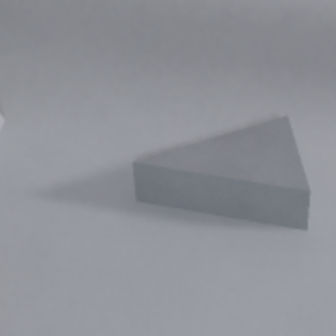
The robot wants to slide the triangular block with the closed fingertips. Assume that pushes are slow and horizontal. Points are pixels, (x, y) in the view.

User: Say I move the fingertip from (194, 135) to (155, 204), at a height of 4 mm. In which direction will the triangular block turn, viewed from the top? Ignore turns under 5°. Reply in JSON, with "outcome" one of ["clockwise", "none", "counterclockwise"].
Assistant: {"outcome": "counterclockwise"}

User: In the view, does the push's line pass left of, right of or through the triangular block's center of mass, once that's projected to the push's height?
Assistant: Left of it

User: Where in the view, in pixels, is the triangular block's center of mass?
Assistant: (243, 174)

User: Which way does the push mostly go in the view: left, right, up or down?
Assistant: down
